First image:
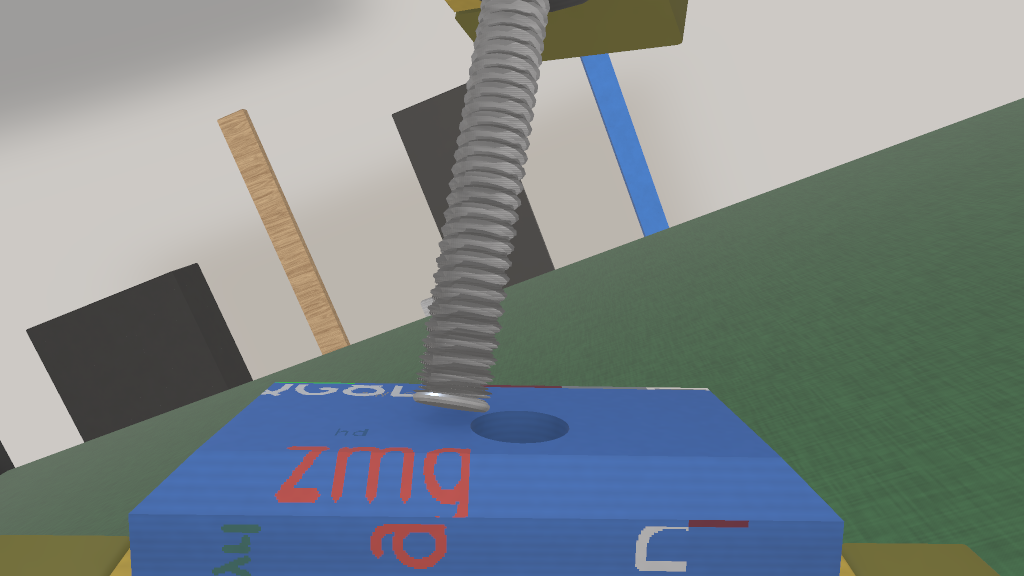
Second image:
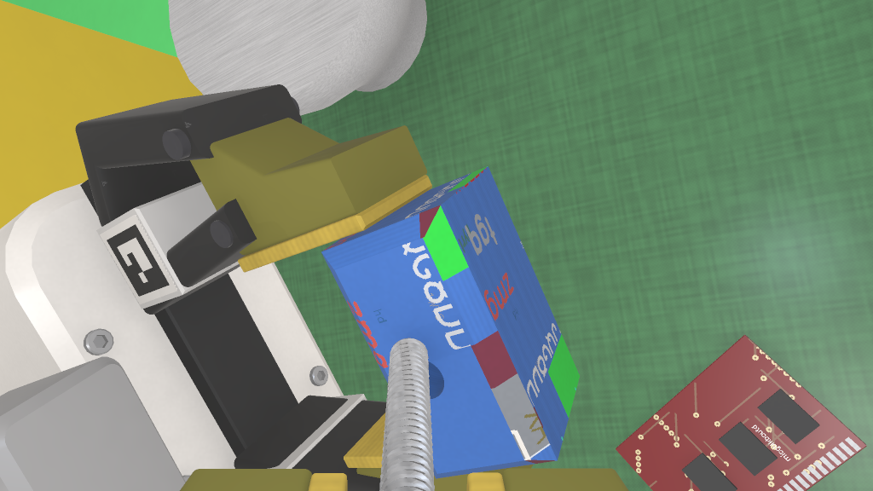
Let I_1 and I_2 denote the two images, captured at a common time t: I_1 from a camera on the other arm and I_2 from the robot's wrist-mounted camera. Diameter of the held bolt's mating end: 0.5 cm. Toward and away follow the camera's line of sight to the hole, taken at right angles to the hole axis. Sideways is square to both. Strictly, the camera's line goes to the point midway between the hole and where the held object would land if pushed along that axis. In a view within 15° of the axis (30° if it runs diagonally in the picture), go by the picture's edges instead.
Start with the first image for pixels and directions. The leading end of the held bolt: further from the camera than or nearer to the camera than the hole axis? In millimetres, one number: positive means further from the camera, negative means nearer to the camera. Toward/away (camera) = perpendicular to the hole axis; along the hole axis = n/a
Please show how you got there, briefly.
The first image: tip at (450, 406), hole at (519, 425)
The second image: tip at (409, 354), hole at (422, 379)
Let g be the gap along the axis, d the offset away from the first image's camera, and s the offset to the right in the first image
s ≈ -4.3 mm
In the first image it looks 1.1 mm out along the axis: 0.95 g + 0.32 d + 0.02 s = 1.1
In the second image it looks -1.6 mm out along the axis: 0.64 g - 0.64 d + 0.43 s = -1.6
Solving: g = 1.0 mm, d = 0.6 mm
=> 0.6
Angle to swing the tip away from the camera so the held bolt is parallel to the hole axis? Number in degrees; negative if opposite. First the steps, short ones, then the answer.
If it were straight, the held bolt would be seen about 73° from end-on
It's seen about 94° from end-on
Its rear end leans 94 - 73 = 21° further from the camera, so its tip points nearer to the camera
=> 21
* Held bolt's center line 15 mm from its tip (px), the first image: (486, 182)
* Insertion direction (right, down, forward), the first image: [-0.02, 0.99, 0.13]
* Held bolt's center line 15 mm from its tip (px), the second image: (408, 424)
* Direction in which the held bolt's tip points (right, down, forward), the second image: [-0.03, -0.32, 0.95]
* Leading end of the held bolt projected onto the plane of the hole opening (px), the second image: (412, 350)
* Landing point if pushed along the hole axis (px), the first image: (450, 422)
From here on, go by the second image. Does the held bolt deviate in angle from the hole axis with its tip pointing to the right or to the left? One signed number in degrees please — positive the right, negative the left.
-18
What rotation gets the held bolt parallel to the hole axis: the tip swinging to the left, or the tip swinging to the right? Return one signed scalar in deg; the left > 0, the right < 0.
-18
